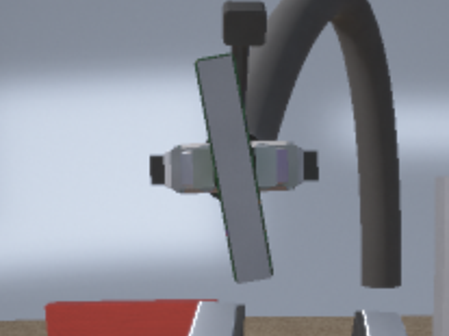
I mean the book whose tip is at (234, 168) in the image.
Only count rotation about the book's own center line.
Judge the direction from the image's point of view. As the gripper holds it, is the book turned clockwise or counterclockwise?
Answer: counterclockwise
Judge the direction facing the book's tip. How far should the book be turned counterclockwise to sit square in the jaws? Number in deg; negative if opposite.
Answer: -8
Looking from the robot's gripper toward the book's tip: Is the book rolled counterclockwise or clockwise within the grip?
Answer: clockwise
